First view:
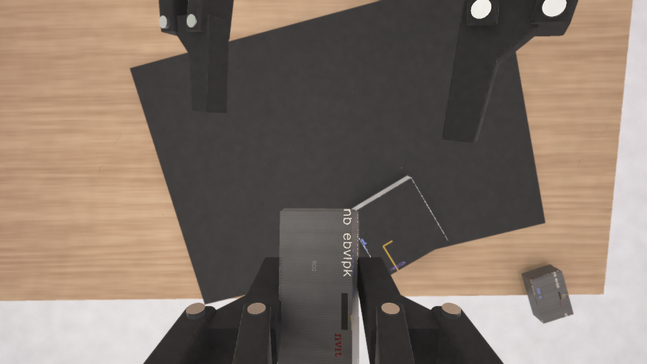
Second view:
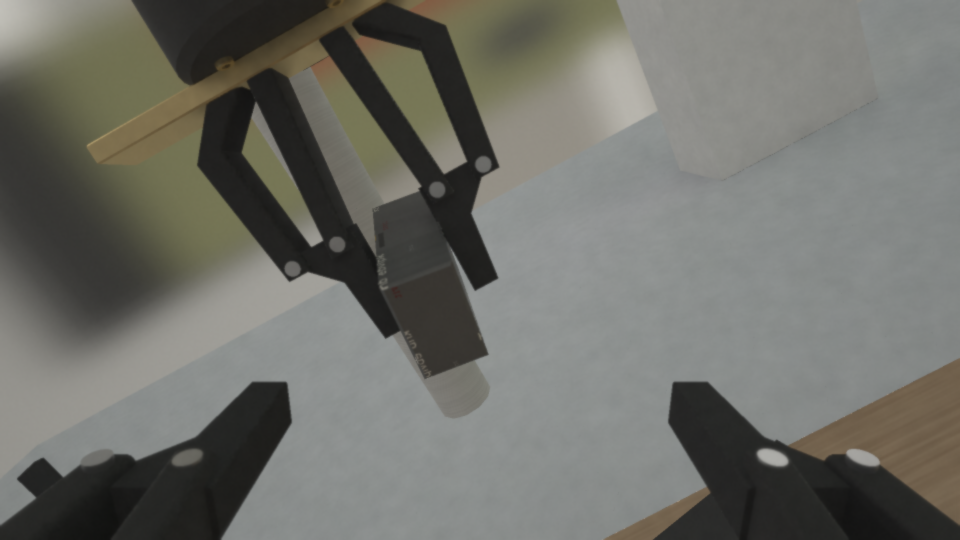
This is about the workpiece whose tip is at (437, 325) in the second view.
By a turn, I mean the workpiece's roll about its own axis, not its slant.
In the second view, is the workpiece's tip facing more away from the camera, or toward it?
Toward

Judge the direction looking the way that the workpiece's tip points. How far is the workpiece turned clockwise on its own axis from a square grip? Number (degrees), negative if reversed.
-9
